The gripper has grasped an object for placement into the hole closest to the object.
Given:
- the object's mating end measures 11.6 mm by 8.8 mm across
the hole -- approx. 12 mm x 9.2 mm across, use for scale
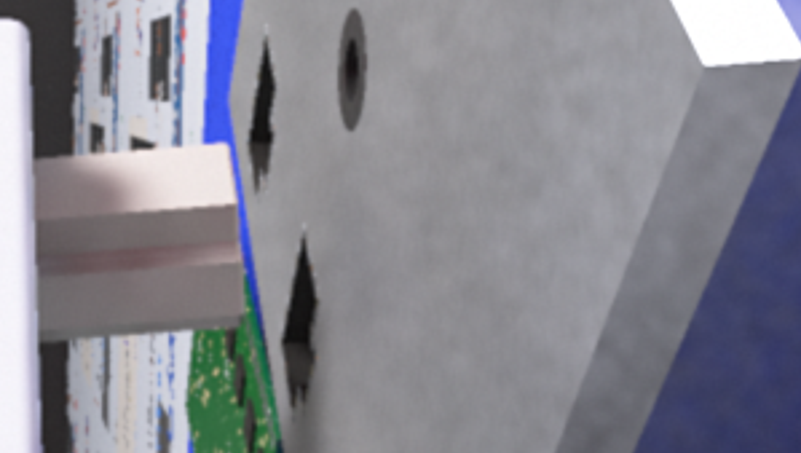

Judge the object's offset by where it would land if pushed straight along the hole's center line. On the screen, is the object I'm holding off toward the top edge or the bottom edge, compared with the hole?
top

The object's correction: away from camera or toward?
Away from the camera.

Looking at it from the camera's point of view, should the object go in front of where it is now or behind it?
behind

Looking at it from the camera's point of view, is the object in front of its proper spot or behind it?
front

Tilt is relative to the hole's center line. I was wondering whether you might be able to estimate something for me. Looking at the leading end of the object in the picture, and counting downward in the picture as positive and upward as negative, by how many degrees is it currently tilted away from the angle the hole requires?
-5°

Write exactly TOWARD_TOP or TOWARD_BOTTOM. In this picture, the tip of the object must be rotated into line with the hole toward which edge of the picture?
TOWARD_BOTTOM

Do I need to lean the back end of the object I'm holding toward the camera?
Yes.

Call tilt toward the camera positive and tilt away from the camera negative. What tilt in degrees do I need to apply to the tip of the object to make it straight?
-6°
